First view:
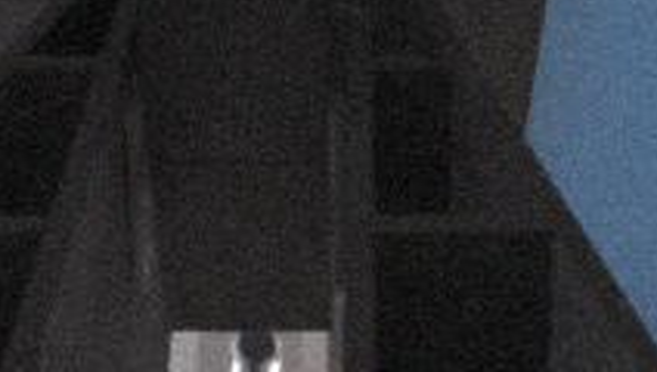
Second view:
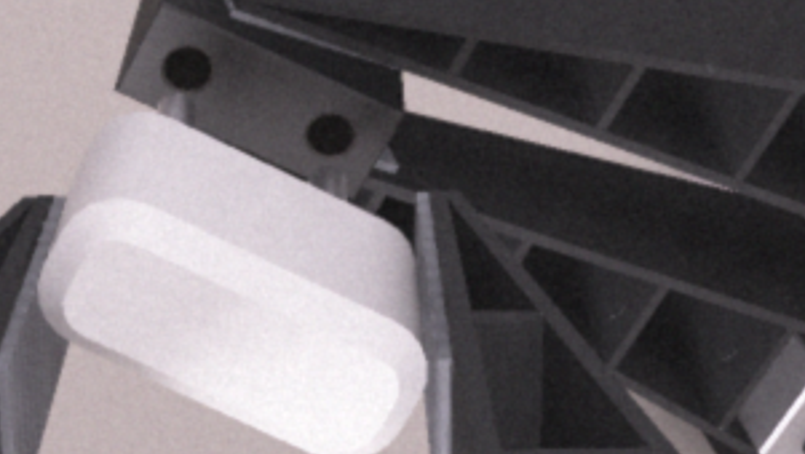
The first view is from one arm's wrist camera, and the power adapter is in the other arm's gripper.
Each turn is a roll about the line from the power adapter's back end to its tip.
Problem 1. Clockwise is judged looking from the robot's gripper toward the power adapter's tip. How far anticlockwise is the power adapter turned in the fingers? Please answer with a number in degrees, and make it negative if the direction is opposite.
-28
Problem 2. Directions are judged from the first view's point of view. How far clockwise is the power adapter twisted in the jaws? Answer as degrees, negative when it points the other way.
-28
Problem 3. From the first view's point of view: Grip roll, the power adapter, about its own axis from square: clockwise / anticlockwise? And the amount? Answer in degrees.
28° anticlockwise
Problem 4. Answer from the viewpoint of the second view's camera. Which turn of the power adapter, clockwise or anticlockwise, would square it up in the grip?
anticlockwise
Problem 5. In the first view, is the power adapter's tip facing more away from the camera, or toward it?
toward
